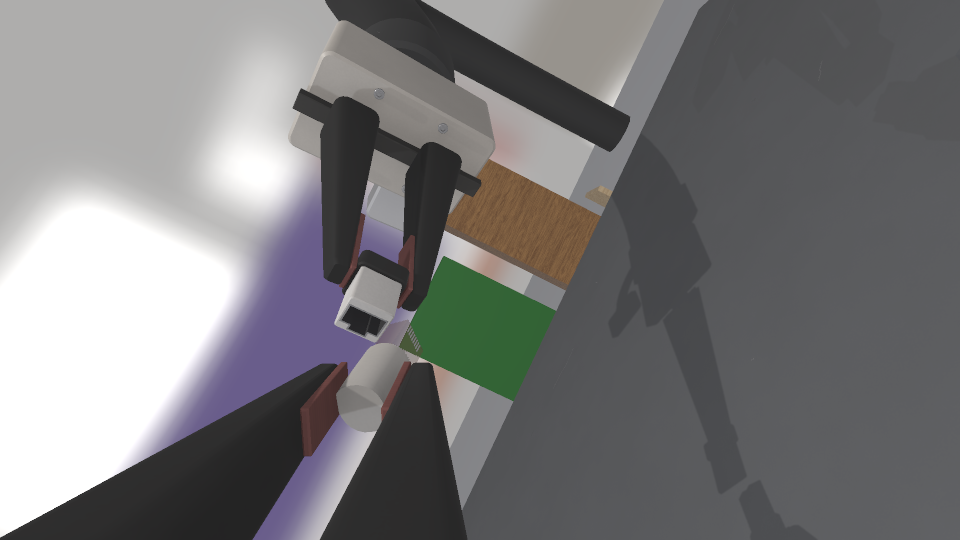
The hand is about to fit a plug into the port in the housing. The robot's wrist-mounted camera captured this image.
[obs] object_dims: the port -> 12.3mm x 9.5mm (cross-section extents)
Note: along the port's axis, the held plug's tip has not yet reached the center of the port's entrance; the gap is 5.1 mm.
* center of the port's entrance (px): (363, 321)
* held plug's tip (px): (406, 337)
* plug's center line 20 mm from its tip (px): (383, 374)
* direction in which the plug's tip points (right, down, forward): [0.20, -0.39, 0.90]
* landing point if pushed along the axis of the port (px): (409, 326)
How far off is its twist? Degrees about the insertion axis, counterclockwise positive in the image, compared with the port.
-35
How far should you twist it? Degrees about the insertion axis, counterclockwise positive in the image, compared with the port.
+35
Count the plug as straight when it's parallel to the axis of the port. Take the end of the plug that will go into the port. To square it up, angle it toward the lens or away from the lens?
Toward the lens
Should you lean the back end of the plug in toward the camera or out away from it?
away
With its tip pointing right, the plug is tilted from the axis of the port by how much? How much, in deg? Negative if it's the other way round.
13
